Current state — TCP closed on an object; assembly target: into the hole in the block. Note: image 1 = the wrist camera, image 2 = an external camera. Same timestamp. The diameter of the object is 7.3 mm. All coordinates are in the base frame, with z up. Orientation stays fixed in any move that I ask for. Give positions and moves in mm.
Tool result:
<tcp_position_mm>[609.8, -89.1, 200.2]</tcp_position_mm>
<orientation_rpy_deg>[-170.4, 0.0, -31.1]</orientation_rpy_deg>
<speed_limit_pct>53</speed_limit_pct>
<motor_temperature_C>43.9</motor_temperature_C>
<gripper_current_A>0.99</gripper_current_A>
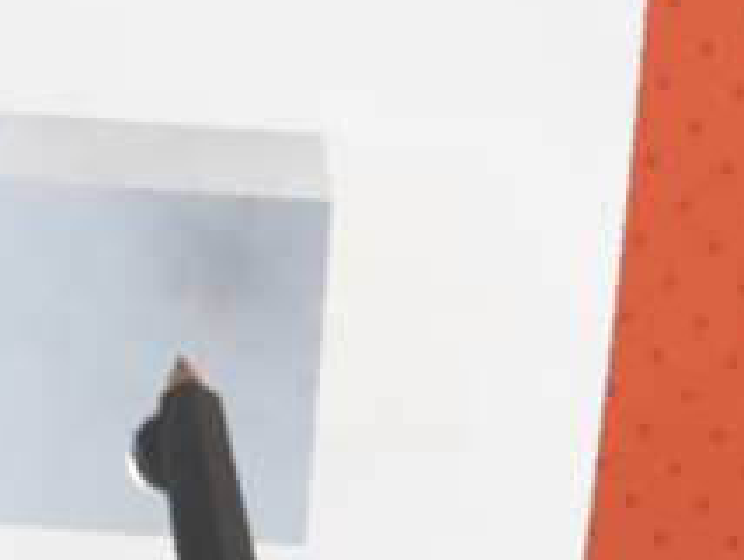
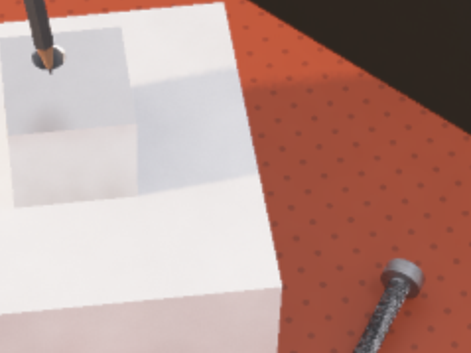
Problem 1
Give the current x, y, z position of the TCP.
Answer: [609.8, -89.1, 200.2]

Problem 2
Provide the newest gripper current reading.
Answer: 0.99 A
